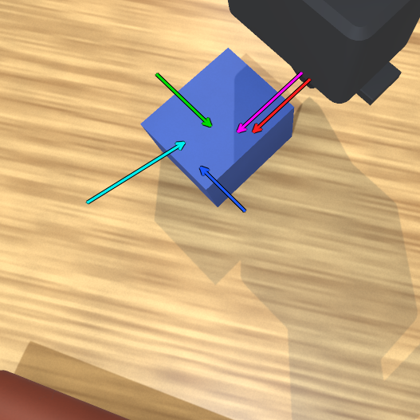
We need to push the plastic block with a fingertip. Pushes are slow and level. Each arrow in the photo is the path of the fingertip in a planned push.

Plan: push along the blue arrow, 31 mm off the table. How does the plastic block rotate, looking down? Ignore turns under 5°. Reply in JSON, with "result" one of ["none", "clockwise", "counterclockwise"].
{"result": "clockwise"}
